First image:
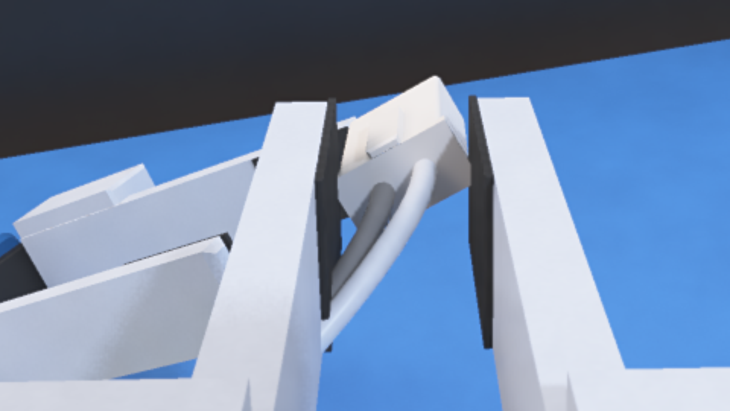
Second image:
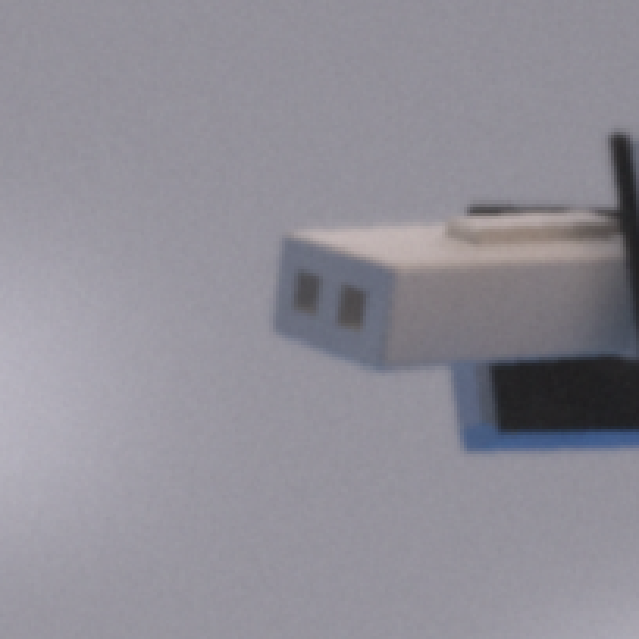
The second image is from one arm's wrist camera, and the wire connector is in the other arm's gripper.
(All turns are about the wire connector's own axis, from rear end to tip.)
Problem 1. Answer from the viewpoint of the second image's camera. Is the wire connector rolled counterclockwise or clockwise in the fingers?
Clockwise
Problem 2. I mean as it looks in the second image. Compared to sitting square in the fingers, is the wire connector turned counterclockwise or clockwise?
Clockwise
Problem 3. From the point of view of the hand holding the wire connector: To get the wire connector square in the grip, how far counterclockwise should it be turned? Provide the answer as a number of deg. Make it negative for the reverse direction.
-28.8
